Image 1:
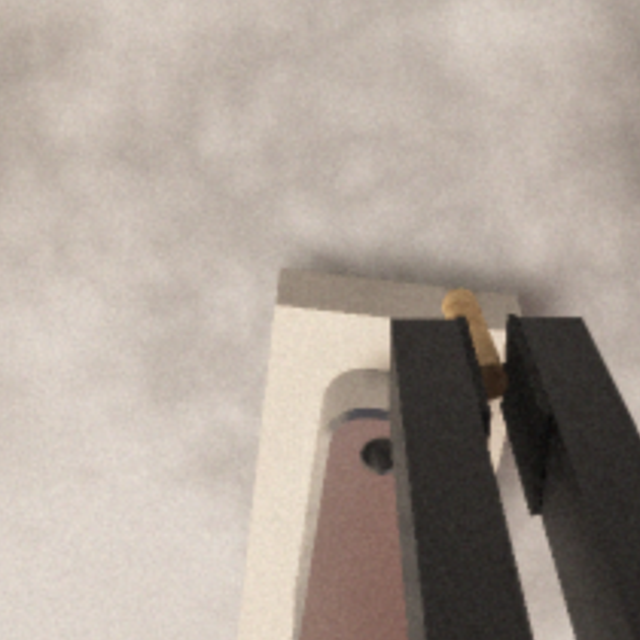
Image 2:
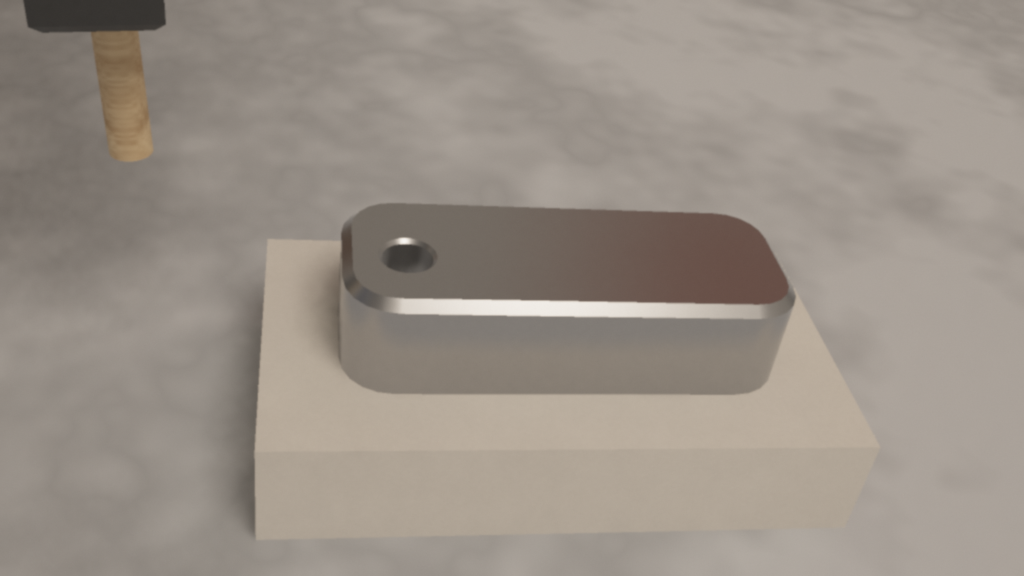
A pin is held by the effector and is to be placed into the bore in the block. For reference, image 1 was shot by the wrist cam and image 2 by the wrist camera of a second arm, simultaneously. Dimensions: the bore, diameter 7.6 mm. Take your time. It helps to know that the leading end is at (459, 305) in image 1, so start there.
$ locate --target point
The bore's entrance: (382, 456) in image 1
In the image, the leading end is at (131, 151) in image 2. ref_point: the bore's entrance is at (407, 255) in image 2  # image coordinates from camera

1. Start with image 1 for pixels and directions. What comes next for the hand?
Swing the pin's back end 2° to the left and 2° further from the camera, pivoting on its leading end. Move the pin 17 mm to the left and 35 mm further from the camera. Then slide it straight in.
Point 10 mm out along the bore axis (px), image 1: (384, 486)
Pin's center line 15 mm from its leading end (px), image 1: (473, 343)
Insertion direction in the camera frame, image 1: [0.00, -0.38, 0.92]
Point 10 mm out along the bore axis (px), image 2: (412, 197)
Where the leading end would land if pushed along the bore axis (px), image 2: (137, 222)
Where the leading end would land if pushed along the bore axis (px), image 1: (452, 275)
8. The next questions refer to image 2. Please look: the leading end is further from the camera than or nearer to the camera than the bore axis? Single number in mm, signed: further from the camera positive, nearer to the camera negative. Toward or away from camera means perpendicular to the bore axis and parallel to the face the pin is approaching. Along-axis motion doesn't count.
8
